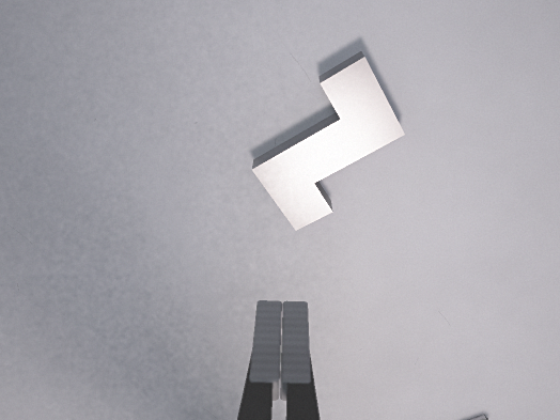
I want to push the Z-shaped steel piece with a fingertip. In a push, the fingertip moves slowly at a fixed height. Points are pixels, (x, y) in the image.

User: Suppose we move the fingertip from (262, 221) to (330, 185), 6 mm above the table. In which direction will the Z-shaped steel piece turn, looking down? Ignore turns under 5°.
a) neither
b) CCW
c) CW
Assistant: b
